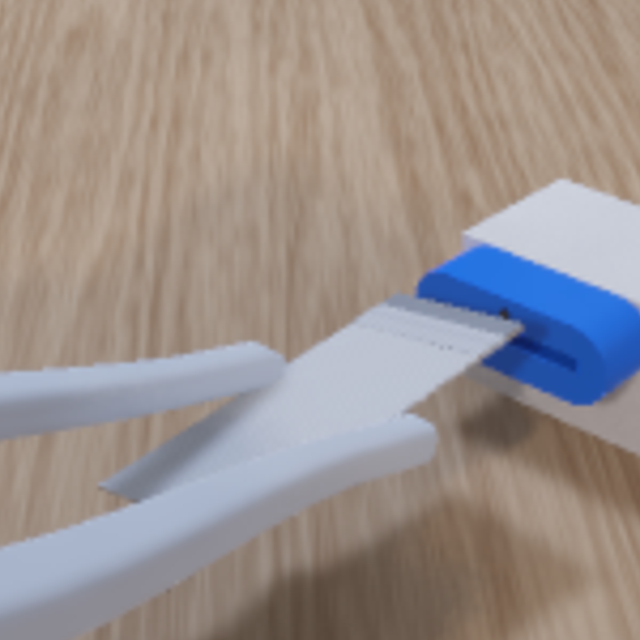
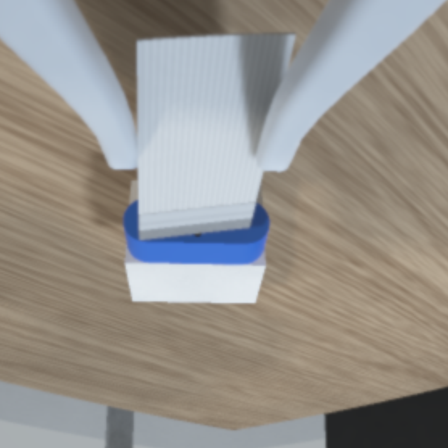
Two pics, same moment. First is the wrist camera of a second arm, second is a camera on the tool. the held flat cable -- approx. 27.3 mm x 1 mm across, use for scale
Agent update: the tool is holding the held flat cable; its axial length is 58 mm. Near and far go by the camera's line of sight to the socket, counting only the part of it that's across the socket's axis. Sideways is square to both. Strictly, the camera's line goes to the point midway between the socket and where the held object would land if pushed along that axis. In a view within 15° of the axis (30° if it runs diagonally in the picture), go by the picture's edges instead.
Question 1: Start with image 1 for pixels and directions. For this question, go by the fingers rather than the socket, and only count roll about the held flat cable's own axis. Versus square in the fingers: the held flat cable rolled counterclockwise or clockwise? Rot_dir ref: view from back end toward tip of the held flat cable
Counterclockwise
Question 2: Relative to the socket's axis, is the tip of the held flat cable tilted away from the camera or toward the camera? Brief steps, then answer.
If it were straight, the held flat cable would be seen about 49° from end-on
It's seen about 55° from end-on
Its back end leans 55 - 49 = 6° away from the camera, so its tip points toward the camera
=> Toward
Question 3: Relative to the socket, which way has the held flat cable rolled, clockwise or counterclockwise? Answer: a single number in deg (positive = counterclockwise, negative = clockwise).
11
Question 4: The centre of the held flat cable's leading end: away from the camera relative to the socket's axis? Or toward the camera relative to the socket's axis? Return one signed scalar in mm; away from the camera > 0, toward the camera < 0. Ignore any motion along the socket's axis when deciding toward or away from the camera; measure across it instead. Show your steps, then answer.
Image 1: tip at (459, 310), socket at (505, 336)
Image 2: tip at (195, 231), socket at (197, 220)
Let g be the gap along the axis, d the offset away from image 1's camera, and s the offset downward in image 1
s ≈ -7.4 mm
In image 1 it looks 3.9 mm out along the axis: 0.75 g + 0.67 d + 0.01 s = 3.9
In image 2 it looks -0.5 mm across the axis (right is positive): 0.71 d - 0.7 s = -0.5
Solving: g = 12.4 mm, d = -8.0 mm
=> -8.0
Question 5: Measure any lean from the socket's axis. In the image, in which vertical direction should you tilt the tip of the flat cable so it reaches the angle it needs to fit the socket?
Down
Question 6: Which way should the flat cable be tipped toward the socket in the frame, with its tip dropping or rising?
dropping
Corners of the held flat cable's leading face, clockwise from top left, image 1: (398, 292), (522, 323), (523, 329), (400, 298)
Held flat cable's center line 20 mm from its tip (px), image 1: (365, 373)
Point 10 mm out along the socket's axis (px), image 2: (198, 200)
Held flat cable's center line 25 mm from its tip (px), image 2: (203, 162)
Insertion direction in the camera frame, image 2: [-0.02, 0.43, 0.90]
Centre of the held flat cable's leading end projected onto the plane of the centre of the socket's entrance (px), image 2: (194, 255)
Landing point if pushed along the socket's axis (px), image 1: (510, 279)
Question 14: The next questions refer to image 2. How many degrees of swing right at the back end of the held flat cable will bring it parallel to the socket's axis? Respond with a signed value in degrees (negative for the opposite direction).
-3
